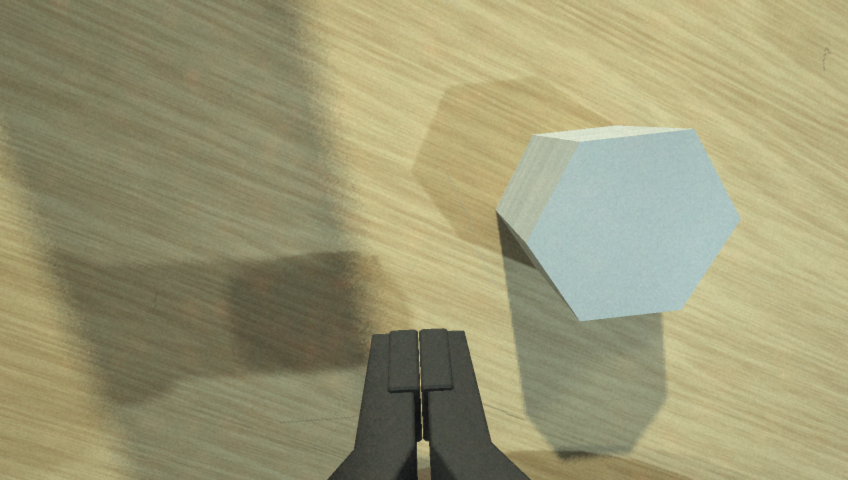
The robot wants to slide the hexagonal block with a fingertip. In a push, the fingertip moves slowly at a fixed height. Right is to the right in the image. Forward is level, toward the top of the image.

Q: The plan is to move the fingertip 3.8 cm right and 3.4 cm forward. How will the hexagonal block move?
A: It slides, and turns clockwise by about 25° (seen from above).

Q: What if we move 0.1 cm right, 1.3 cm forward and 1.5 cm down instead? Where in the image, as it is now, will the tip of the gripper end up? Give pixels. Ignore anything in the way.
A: (423, 286)
